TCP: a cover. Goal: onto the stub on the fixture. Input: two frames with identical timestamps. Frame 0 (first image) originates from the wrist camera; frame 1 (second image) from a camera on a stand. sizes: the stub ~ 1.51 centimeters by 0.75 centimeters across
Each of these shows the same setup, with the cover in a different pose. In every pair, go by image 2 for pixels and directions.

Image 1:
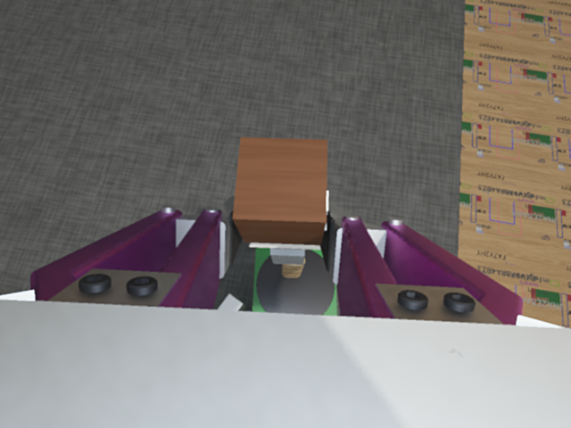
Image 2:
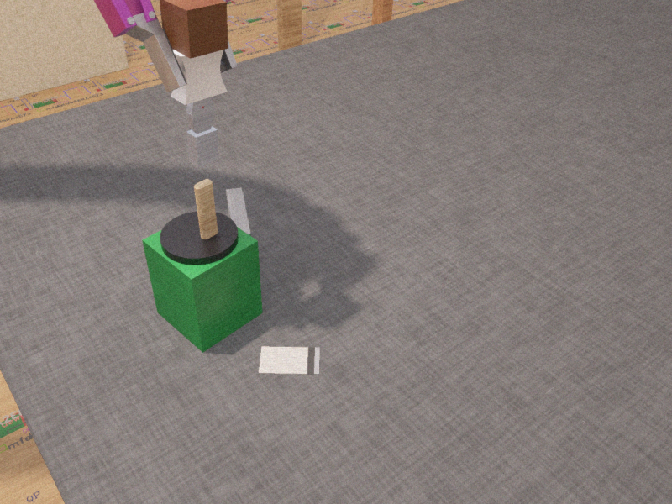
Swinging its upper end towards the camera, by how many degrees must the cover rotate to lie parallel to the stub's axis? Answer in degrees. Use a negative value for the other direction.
2
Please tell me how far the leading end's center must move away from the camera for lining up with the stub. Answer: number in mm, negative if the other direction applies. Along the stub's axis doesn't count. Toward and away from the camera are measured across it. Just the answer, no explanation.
-3.2
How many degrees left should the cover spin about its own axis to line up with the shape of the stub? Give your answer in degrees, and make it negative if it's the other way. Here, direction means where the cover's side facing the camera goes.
-1
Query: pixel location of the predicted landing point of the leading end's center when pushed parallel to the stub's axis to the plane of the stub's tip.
(206, 179)

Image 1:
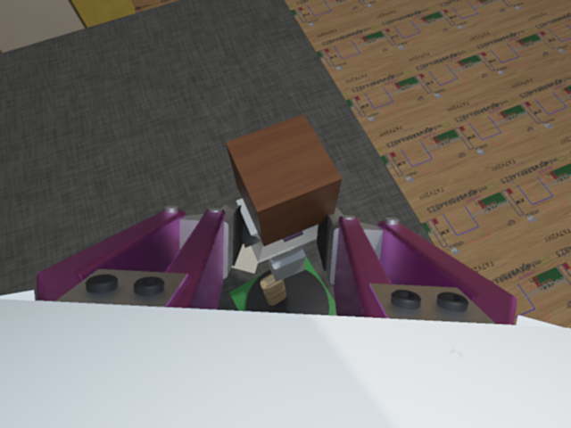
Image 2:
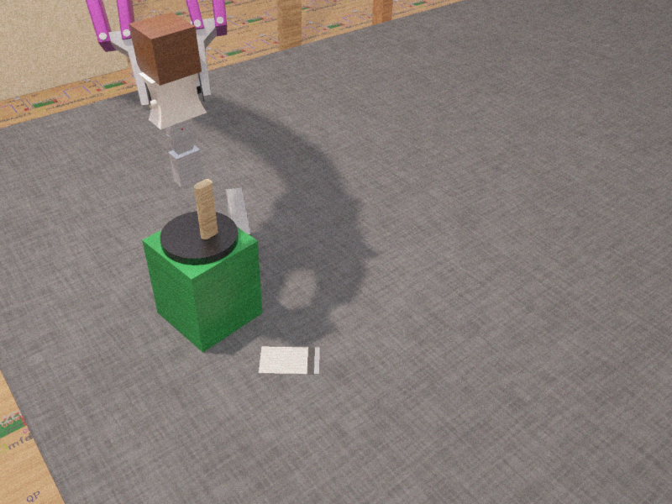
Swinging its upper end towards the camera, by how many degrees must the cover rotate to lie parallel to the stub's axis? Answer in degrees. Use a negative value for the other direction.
-1
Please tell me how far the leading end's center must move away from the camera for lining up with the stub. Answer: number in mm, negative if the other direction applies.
5.7
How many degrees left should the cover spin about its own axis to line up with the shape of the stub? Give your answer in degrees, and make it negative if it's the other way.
-6
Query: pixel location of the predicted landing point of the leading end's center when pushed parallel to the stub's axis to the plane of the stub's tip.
(190, 187)

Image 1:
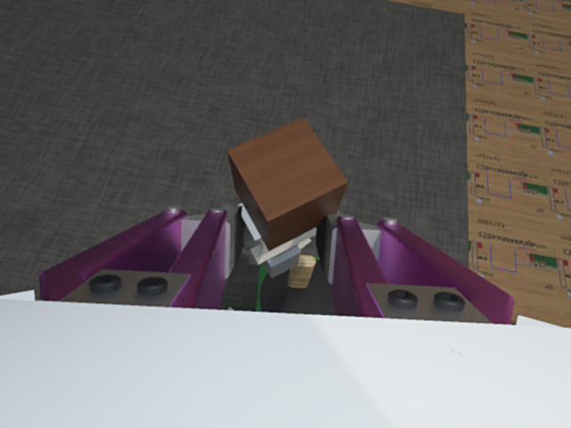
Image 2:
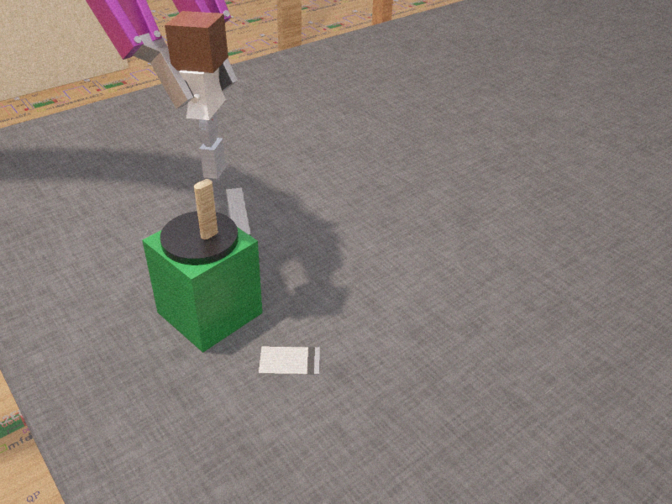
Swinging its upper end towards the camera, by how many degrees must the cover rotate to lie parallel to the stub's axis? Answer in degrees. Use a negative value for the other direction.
3
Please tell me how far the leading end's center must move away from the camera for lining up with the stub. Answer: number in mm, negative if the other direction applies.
-11.2
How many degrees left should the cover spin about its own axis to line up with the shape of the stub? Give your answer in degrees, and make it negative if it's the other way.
32
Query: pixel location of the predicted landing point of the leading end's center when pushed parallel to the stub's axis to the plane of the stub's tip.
(215, 173)
